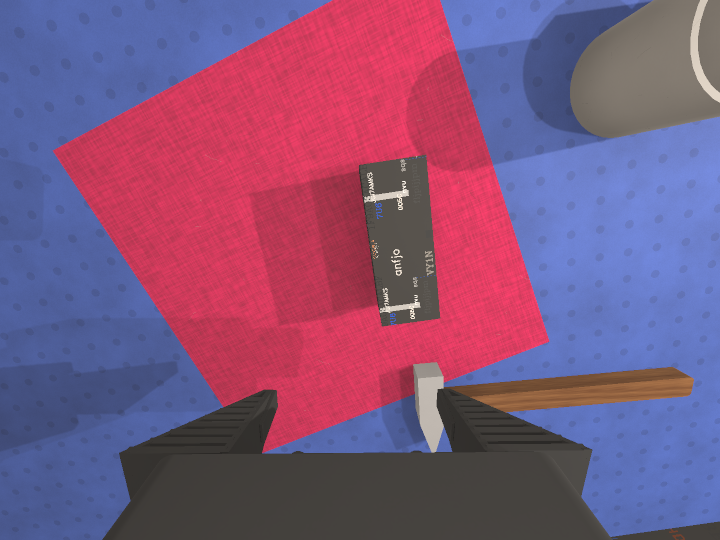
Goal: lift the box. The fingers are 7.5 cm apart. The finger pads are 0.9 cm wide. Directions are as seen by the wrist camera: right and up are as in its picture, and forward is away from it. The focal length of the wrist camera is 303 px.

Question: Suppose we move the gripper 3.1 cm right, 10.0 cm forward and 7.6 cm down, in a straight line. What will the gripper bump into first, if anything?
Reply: Nothing
